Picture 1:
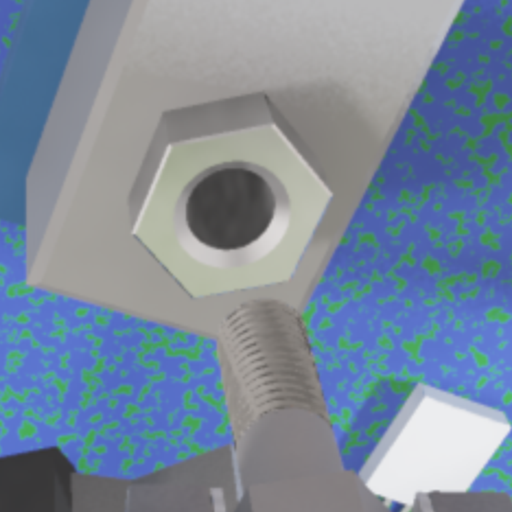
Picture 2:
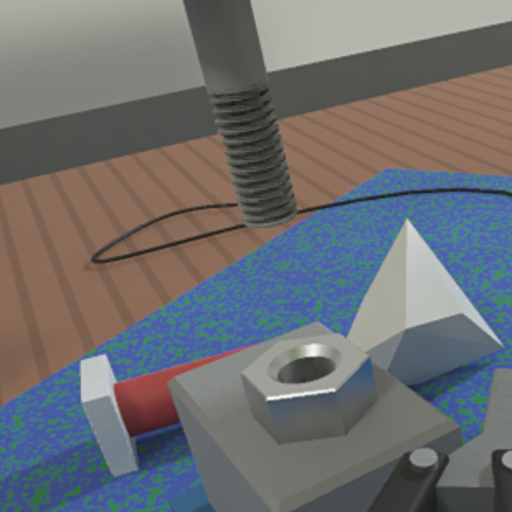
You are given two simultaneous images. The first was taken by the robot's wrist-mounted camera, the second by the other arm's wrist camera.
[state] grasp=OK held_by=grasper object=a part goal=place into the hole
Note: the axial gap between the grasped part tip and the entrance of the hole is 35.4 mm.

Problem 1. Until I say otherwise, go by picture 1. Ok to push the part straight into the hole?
Yes. It's lined up and straight, so push it straight in.
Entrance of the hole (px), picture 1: (231, 215)
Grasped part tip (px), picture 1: (260, 336)
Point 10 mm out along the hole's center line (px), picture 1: (239, 246)
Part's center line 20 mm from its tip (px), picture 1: (279, 419)
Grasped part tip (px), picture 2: (270, 217)
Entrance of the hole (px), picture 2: (304, 363)
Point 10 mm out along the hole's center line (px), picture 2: (295, 325)
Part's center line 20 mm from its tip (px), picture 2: (246, 119)
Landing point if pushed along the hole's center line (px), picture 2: (305, 363)
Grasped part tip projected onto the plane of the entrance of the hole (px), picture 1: (231, 217)
